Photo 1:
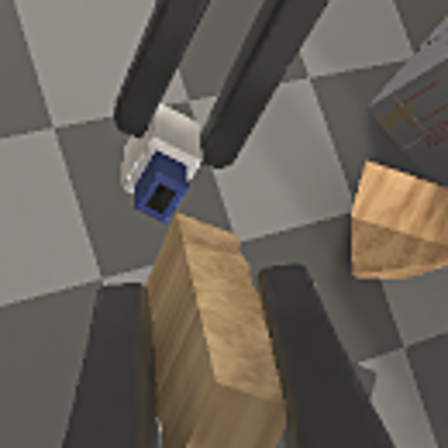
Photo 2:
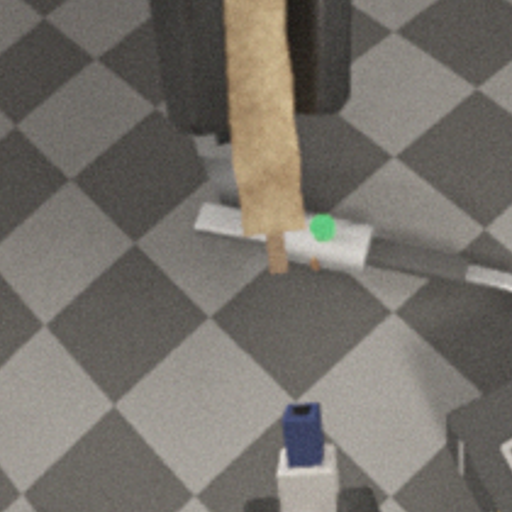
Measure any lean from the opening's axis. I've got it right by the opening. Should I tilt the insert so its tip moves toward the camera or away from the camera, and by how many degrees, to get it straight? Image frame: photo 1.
Tip toward the camera, 8°

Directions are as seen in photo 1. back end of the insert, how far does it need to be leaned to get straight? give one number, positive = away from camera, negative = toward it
+8°

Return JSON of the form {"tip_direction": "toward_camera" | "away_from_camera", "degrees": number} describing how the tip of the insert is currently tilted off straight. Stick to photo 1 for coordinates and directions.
{"tip_direction": "away_from_camera", "degrees": 8}

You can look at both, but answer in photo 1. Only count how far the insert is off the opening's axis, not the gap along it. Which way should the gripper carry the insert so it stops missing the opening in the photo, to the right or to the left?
It should carry it to the left.

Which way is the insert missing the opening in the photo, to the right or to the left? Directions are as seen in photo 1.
It's missing it to the right.

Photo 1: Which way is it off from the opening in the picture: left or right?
Right

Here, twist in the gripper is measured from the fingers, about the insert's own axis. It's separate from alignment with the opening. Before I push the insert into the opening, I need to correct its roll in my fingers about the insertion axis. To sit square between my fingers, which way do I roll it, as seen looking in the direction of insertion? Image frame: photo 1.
Counterclockwise

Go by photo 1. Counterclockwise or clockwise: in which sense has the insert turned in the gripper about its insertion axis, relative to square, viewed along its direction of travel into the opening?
Clockwise

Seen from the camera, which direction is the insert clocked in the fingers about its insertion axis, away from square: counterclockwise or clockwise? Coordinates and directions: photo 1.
clockwise

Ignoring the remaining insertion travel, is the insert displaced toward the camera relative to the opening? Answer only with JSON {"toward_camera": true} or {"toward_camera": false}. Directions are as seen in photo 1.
{"toward_camera": true}

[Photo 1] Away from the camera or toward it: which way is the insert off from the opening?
toward

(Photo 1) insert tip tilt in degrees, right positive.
-4

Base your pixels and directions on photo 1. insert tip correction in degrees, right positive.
4
